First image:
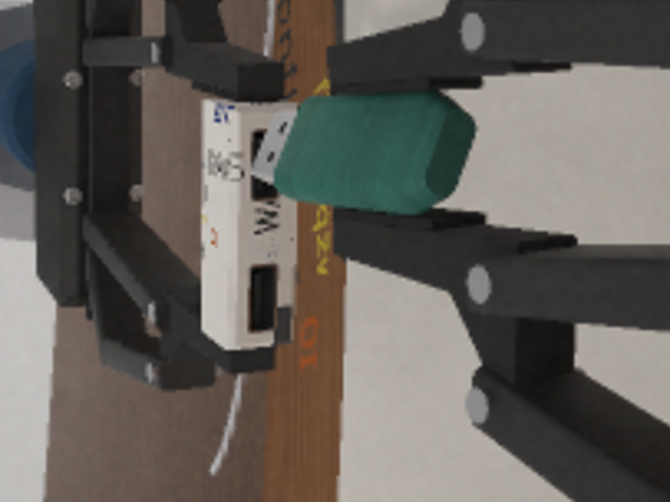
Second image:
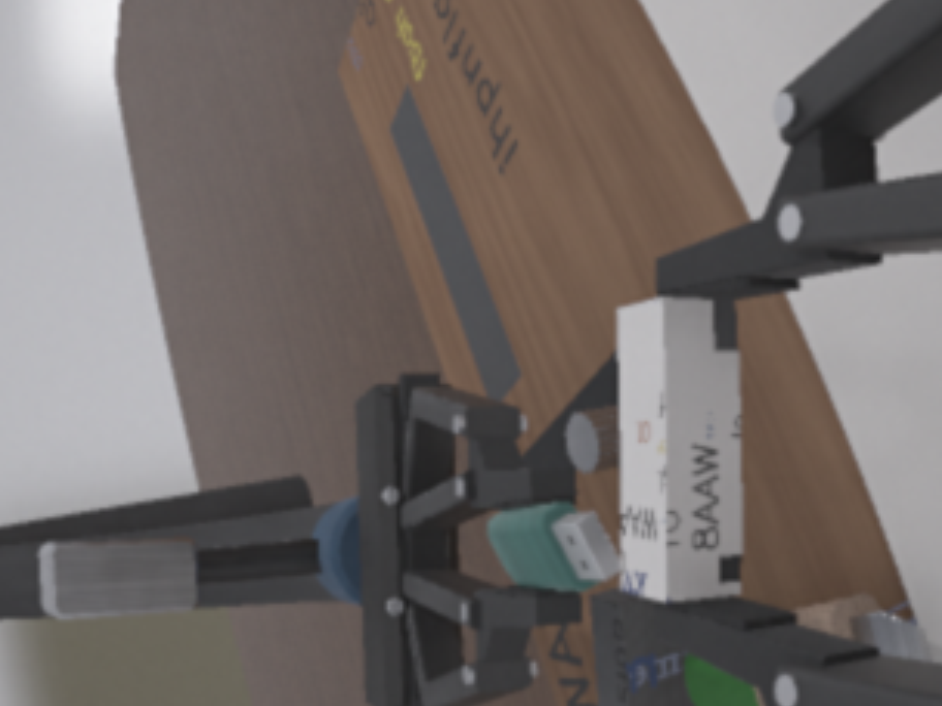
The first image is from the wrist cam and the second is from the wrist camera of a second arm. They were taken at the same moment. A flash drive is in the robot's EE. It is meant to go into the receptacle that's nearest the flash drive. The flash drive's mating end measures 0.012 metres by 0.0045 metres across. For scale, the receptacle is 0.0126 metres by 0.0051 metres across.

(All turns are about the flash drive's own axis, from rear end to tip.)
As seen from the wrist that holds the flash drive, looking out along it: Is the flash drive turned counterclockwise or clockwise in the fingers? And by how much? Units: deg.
Clockwise, 27°

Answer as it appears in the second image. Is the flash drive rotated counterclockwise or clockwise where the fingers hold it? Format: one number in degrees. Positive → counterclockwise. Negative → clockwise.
27

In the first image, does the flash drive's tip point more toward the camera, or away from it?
Away
